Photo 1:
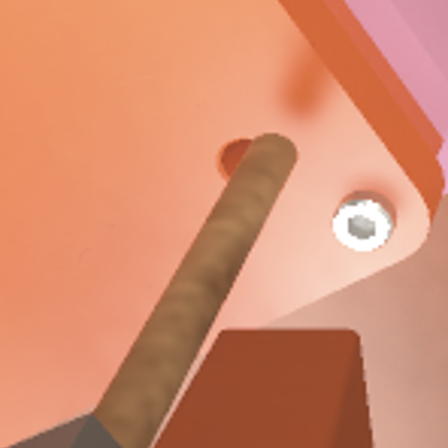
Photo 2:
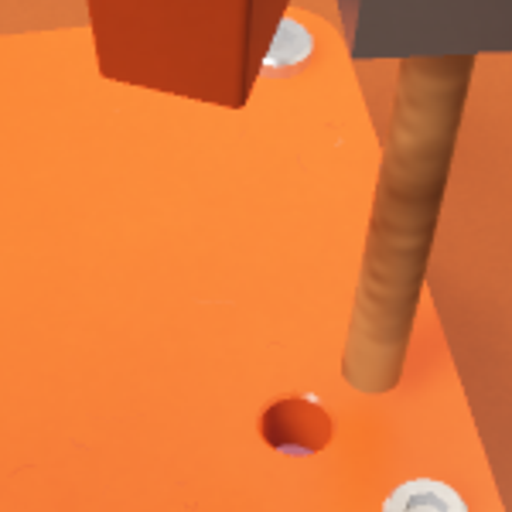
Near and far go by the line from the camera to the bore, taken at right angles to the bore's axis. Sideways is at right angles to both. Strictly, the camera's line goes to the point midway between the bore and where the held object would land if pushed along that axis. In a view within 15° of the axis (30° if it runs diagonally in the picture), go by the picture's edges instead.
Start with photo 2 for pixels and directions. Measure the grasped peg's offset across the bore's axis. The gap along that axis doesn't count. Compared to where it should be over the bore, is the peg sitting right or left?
right
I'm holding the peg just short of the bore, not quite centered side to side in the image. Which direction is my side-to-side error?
Rightward.
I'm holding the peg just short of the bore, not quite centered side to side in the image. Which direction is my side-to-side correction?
Leftward.
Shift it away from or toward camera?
Toward
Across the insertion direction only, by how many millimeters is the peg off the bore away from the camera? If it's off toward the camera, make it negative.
+2.8 mm
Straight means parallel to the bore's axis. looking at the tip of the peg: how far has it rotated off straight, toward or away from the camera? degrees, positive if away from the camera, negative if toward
+2°
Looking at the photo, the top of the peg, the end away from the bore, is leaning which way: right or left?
right
